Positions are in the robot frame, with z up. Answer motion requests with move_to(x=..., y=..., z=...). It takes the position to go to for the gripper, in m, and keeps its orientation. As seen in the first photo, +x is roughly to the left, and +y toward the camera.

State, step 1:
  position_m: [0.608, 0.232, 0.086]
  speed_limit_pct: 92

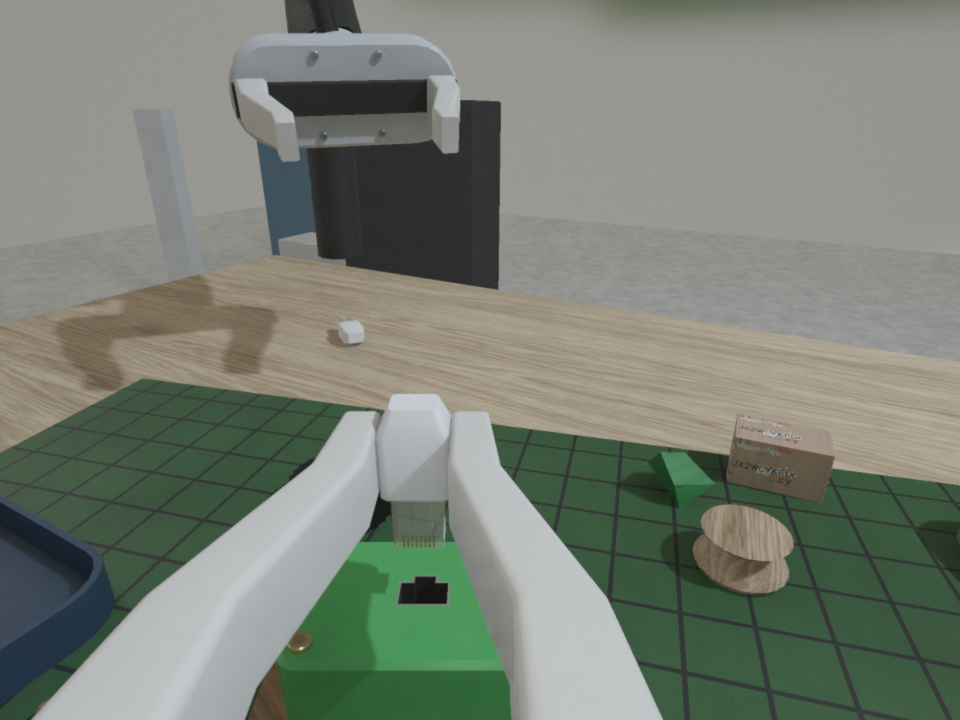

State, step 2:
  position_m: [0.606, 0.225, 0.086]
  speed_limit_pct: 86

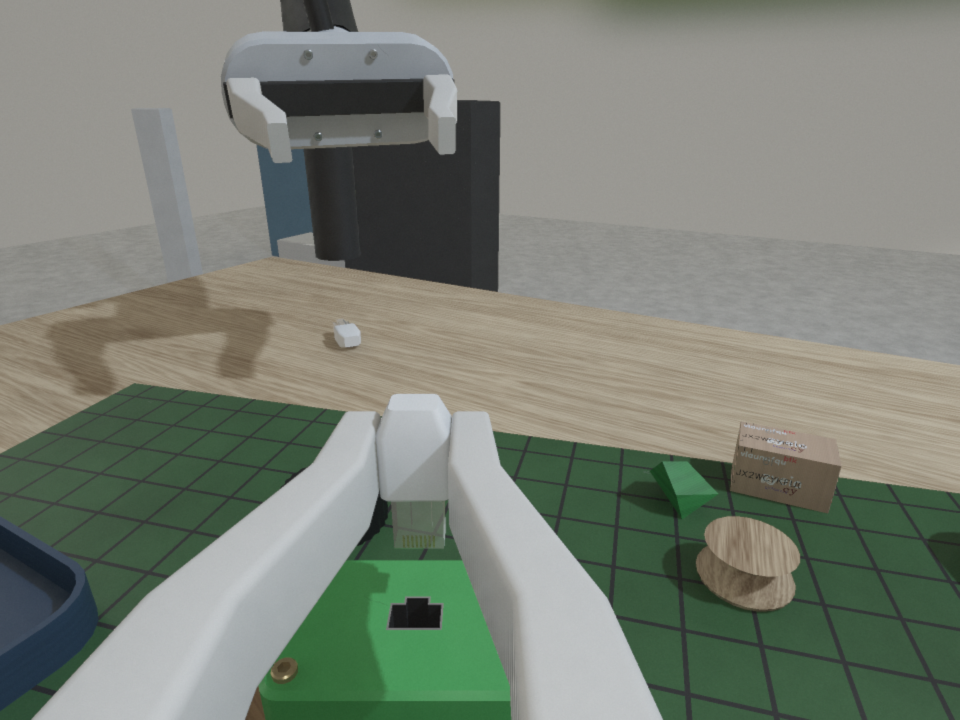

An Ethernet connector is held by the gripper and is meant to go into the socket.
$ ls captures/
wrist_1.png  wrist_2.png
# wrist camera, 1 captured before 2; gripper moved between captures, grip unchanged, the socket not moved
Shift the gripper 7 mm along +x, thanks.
move_to(x=0.613, y=0.225, z=0.086)
